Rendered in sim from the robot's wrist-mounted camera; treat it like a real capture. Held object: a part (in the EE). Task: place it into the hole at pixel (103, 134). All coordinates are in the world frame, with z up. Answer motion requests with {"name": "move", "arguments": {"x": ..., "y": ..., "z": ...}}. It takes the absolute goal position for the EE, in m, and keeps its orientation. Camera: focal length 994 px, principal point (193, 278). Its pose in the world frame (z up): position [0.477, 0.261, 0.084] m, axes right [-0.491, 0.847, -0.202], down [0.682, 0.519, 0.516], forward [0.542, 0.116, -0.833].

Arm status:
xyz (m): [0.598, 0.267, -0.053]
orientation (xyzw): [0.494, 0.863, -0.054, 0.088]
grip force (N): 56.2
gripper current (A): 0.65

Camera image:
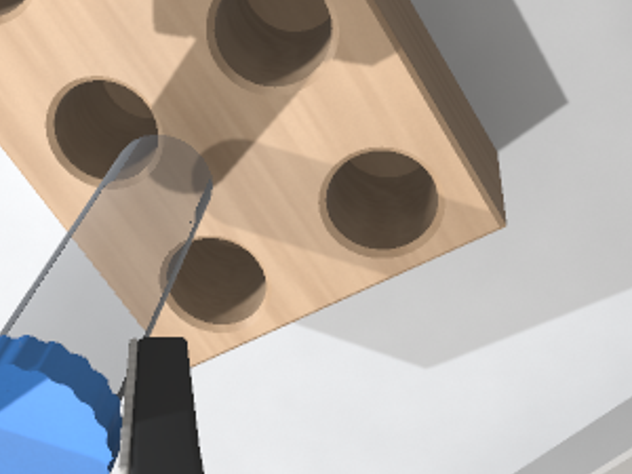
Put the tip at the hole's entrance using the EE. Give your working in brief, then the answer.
Now at [0.598, 0.267, -0.053]
Move by [0.003, -0.019, -0.010]
x: 0.598 + 0.003 = 0.601
y: 0.267 - 0.019 = 0.248
z: -0.053 - 0.010 = -0.063
Answer: {"name": "move", "arguments": {"x": 0.601, "y": 0.248, "z": -0.063}}

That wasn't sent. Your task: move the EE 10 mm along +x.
{"name": "move", "arguments": {"x": 0.608, "y": 0.267, "z": -0.053}}
